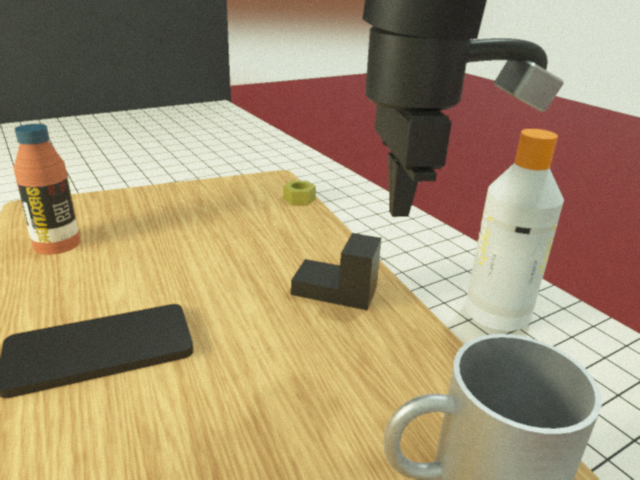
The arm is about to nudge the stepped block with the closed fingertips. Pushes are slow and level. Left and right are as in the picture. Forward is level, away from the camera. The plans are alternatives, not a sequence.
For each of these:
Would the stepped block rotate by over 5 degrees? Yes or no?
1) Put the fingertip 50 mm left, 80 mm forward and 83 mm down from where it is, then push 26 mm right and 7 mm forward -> Yes
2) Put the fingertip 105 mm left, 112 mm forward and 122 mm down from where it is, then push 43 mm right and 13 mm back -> No
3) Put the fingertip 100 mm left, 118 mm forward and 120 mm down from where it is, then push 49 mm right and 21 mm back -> No
